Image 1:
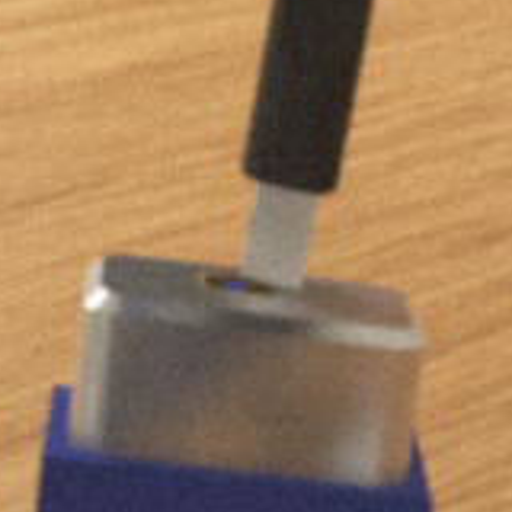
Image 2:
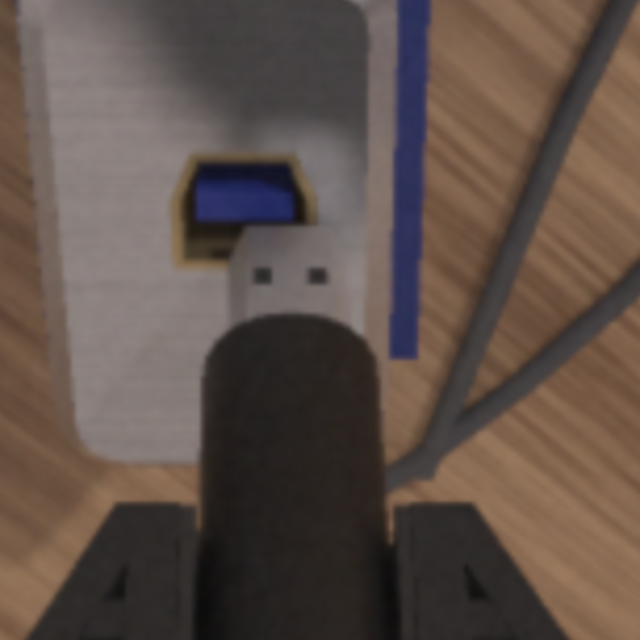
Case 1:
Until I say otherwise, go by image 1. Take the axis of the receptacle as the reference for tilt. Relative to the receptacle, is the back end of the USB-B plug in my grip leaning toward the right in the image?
Yes
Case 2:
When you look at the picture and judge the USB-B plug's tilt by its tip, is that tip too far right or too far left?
The tip is too far left.
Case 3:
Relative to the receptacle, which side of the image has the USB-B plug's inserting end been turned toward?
Left
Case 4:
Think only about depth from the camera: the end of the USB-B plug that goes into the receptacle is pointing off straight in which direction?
Toward the camera
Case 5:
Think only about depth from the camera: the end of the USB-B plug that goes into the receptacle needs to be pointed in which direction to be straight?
Away from the camera
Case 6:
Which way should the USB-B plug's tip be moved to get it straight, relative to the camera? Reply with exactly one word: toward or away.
away
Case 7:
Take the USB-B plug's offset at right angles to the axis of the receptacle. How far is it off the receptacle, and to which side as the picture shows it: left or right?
4 mm to the right
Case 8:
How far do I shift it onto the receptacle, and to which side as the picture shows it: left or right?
4 mm to the left
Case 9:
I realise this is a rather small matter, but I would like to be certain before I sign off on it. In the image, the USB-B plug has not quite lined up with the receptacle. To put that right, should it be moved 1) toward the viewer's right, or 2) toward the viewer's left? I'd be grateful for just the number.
2
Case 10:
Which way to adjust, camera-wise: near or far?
Near.
